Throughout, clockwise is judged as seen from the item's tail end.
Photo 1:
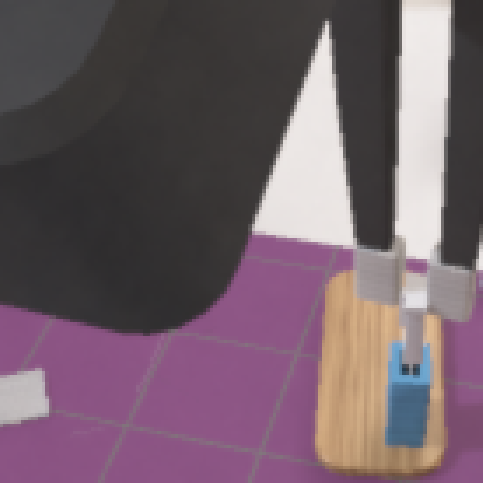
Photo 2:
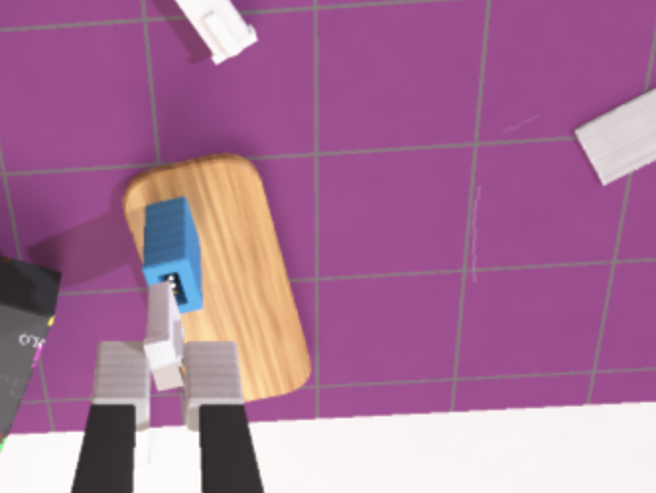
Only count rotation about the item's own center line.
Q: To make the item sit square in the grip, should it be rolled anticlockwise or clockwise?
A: Clockwise
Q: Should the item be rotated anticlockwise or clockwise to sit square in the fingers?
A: Clockwise
